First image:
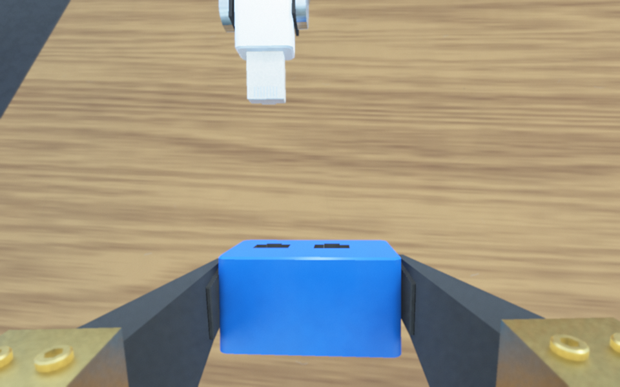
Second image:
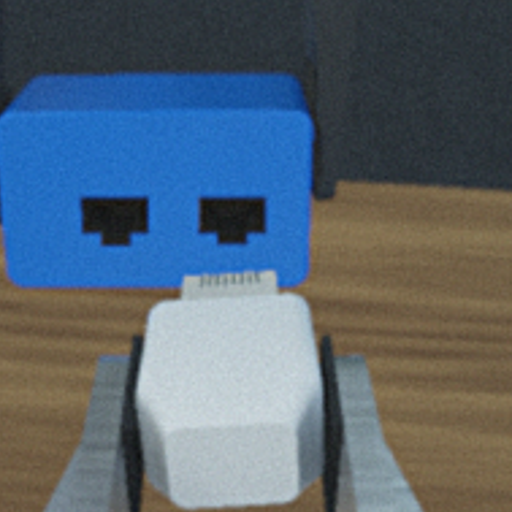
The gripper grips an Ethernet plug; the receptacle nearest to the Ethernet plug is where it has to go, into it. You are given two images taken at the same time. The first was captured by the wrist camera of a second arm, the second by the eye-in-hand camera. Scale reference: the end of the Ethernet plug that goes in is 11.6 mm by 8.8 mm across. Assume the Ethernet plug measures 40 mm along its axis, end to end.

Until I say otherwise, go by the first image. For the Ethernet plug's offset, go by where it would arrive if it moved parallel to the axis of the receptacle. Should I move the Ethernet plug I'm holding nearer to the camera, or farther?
I should move it farther.

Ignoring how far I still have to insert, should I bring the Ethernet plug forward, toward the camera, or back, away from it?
I should bring it back.

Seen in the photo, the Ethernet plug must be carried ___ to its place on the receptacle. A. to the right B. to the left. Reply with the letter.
A
